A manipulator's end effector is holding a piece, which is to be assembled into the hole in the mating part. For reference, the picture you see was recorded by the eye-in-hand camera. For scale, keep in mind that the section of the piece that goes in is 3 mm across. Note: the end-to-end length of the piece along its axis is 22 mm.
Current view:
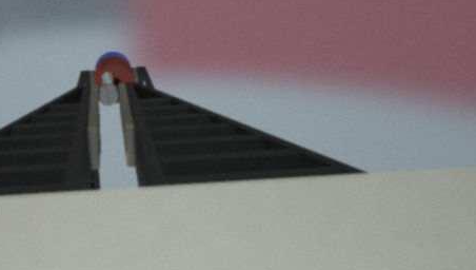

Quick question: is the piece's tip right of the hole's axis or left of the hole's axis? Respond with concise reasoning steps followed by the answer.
Leading end at [107, 76], hole at [114, 84]
Gap along the axis ≈ 9.6 mm
Pushed straight in, it lands at [107, 69]
Its miss has a component of 8.0 px left
Scale that way ≈ 2.97 px/mm
Offset = 8.0 / 2.97 = 2.7 mm
Answer: left

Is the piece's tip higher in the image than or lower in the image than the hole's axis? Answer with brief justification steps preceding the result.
Leading end at [107, 76], hole at [114, 84]
Gap along the axis ≈ 9.6 mm
Pushed straight in, it lands at [107, 69]
Its miss has a component of 15.0 px up in the image
Scale that way ≈ 2.88 px/mm
Offset = 15.0 / 2.88 = 5.2 mm
Answer: higher

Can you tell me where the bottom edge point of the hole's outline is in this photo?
[114, 89]

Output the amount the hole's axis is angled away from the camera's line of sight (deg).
15°

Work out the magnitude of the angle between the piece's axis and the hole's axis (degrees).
0°
